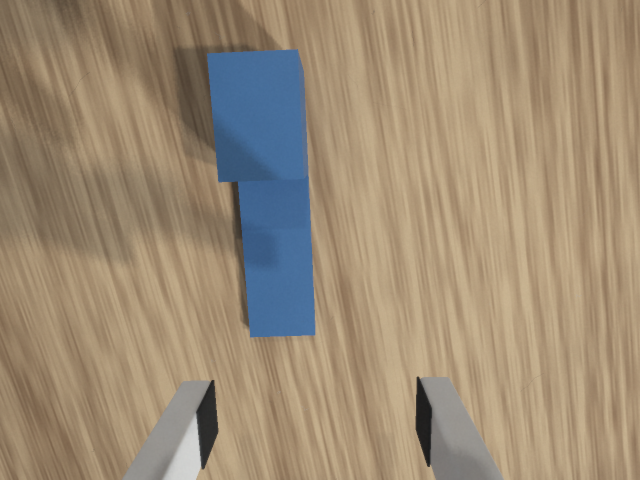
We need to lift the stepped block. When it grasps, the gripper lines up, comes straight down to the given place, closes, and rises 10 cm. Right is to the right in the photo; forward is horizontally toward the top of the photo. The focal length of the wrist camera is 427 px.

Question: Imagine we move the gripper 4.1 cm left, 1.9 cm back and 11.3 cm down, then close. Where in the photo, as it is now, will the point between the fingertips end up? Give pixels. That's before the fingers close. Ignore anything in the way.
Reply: [247, 317]

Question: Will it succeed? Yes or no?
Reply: No
